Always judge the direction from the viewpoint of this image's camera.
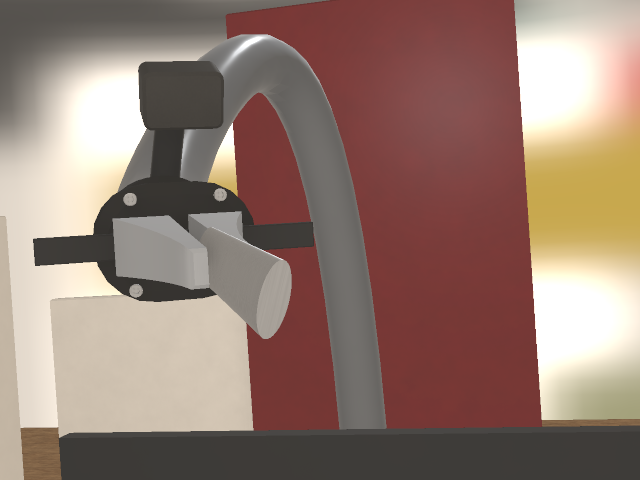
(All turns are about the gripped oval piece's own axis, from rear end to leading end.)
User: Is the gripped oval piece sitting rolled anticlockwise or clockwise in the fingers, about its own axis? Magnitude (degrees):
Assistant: 17 deg clockwise
